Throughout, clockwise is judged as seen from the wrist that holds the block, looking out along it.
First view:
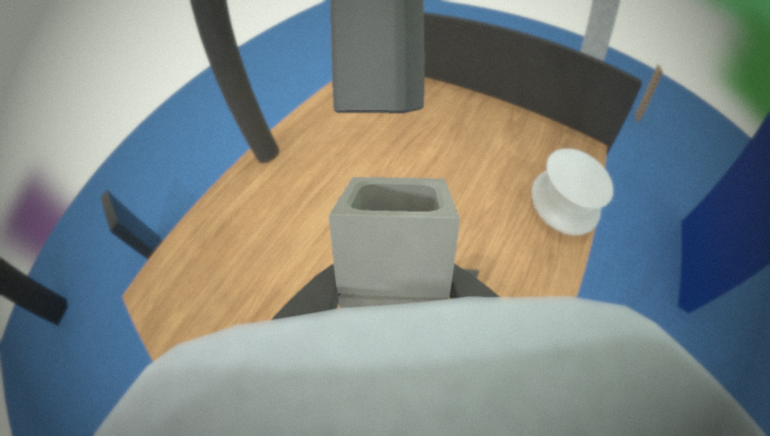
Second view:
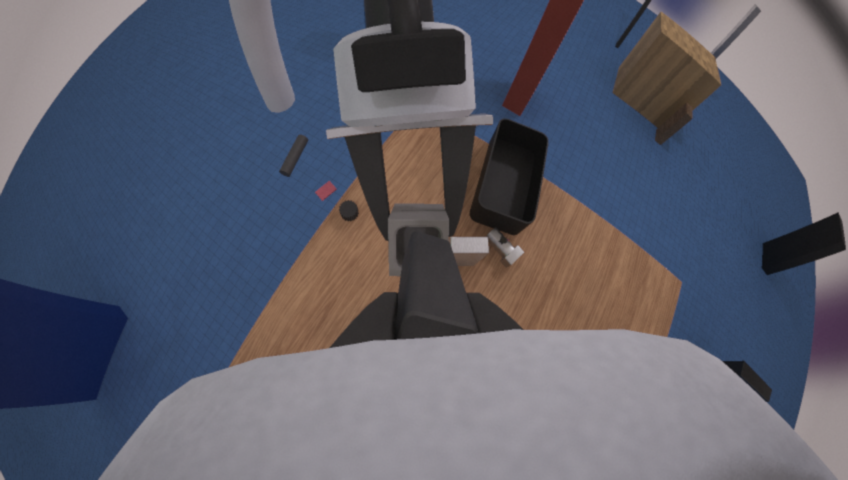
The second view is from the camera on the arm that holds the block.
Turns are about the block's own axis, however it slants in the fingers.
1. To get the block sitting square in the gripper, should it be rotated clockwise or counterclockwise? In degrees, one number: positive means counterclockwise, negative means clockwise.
+17

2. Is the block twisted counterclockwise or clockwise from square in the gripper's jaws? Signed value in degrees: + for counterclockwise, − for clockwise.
-17
